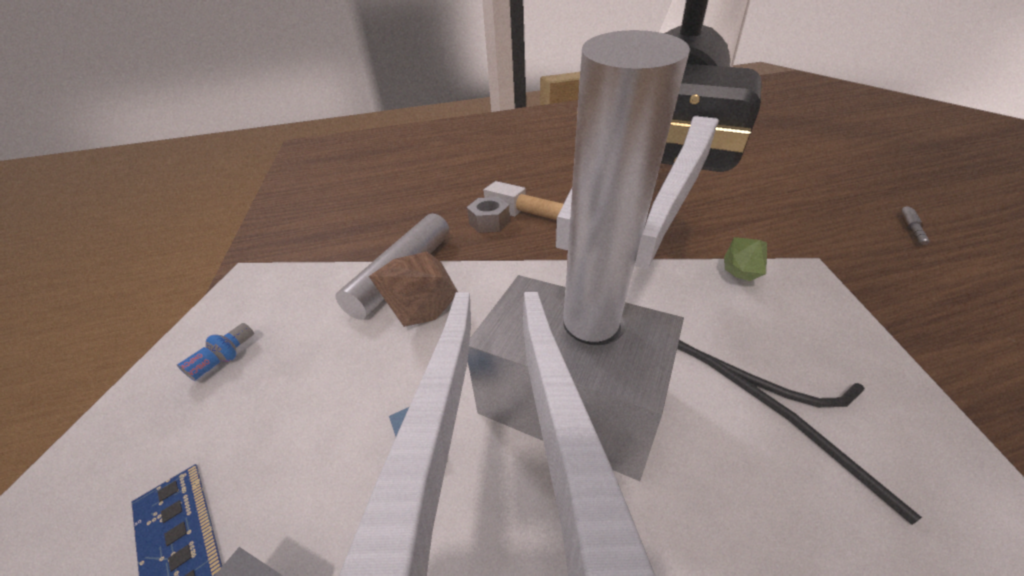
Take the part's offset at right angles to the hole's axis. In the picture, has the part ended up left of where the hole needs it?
Yes

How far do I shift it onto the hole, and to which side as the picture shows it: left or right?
1.5 mm to the right

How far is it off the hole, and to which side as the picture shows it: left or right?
1.5 mm to the left

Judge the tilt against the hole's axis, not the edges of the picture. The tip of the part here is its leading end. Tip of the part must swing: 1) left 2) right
2

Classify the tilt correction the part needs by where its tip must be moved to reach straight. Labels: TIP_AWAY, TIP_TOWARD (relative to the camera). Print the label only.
TIP_TOWARD

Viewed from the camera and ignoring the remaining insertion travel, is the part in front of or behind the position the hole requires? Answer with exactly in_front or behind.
in_front

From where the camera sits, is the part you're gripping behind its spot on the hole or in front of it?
In front
